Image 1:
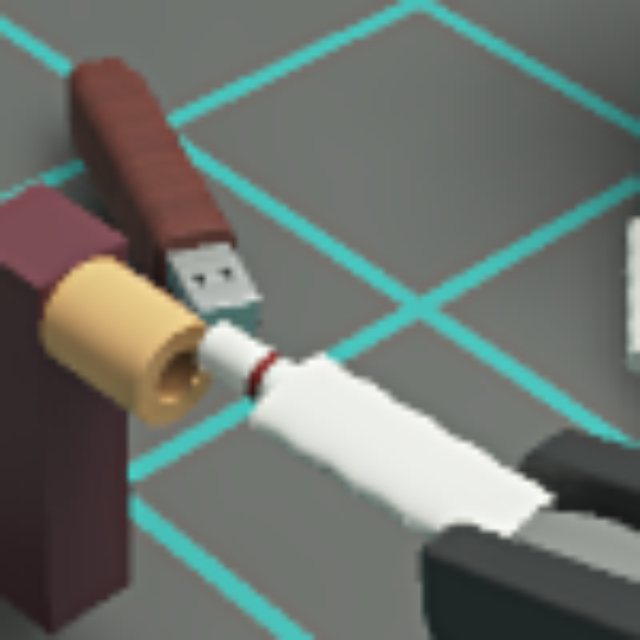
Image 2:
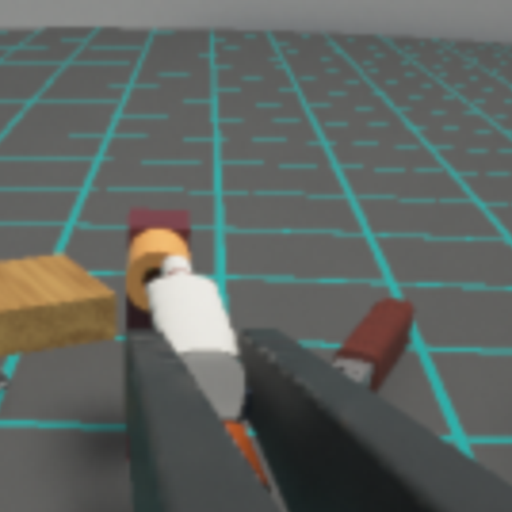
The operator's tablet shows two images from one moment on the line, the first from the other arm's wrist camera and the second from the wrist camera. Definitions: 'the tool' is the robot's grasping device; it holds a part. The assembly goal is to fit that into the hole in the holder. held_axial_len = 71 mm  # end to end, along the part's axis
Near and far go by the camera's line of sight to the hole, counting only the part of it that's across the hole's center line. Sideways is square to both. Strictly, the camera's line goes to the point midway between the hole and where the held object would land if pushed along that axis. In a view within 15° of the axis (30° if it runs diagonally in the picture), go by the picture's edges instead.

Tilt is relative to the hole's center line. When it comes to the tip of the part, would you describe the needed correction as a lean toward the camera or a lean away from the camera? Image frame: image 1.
Away
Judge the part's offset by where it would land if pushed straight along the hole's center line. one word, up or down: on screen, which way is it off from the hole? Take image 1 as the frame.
up
